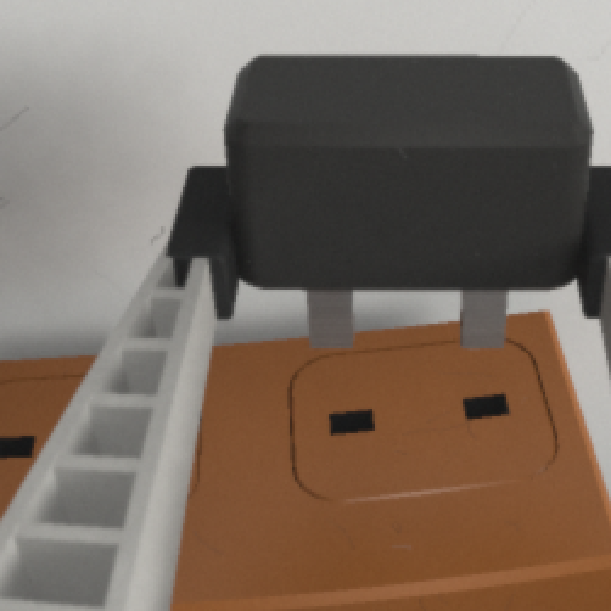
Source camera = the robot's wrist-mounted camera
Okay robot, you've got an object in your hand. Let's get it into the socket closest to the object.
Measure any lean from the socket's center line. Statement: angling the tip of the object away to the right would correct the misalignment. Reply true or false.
true

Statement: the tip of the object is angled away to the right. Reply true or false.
false

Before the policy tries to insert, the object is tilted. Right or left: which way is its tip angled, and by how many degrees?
Left, 3 degrees

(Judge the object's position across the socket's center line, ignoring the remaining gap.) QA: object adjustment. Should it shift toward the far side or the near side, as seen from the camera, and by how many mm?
Far side, 4.9 mm

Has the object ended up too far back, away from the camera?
No

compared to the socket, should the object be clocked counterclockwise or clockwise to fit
counterclockwise

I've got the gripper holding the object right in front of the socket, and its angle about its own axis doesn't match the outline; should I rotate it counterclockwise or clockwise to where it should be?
Rotate it 6° counterclockwise.

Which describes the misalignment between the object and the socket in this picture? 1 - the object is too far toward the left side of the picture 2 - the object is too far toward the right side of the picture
1

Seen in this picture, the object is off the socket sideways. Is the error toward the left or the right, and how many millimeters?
Toward the left, 1.1 mm
